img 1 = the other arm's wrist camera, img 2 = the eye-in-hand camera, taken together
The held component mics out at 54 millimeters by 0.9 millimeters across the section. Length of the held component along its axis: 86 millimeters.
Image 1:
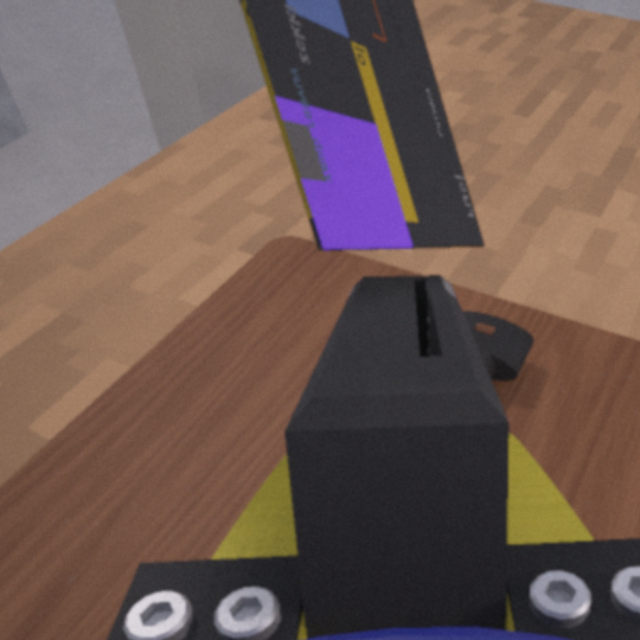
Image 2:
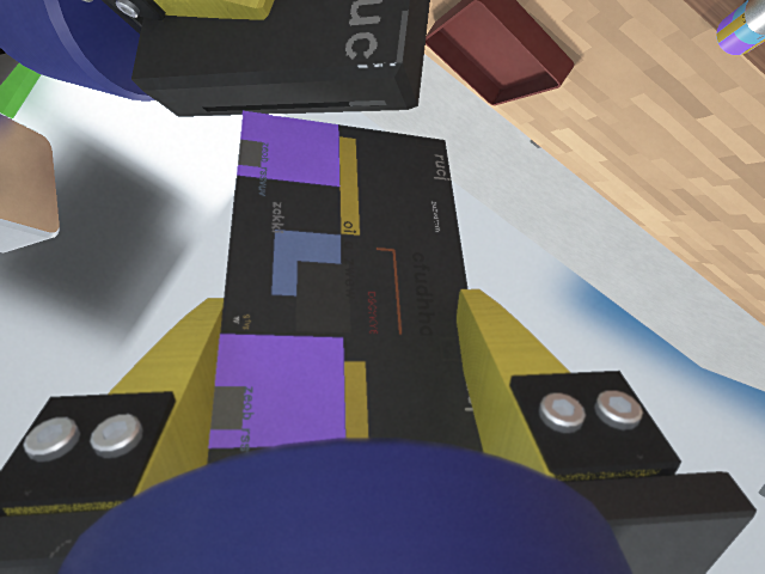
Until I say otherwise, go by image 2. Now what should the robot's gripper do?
Tilt the held component's rear end 5.7 degrees to the left and 20.1 degrees further from the camera, pivoting on its leading end. Roll it 29.1 degrees anticlockwise, as seen from its rear end. Shift the held component 16.4 mm to the left and 8.6 mm further from the camera. Then slide it straight in.
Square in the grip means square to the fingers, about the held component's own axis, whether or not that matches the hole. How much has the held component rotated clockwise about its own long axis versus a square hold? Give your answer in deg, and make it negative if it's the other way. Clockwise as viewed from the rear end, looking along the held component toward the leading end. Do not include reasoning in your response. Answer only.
11.8
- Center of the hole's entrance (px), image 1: (424, 307)
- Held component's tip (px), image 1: (419, 248)
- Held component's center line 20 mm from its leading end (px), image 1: (384, 131)
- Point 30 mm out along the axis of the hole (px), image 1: (417, 79)
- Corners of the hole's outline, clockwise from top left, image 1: (413, 279), (426, 278), (442, 356), (419, 356)
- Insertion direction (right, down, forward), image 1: [0.01, 0.94, 0.33]
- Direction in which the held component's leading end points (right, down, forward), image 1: [0.29, 0.95, 0.09]
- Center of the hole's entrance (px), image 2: (289, 106)
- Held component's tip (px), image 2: (349, 126)
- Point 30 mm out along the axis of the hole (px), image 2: (273, 210)
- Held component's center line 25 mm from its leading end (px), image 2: (351, 204)
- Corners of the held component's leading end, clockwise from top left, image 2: (248, 110), (440, 138), (439, 140), (248, 113)
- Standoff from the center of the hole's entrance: 6.5 mm
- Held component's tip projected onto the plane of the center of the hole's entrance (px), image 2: (352, 103)
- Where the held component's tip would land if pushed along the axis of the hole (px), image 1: (420, 287)
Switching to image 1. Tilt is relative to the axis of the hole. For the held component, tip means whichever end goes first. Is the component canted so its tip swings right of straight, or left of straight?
Right
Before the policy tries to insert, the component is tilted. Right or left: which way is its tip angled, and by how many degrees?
Right, 15.3 degrees
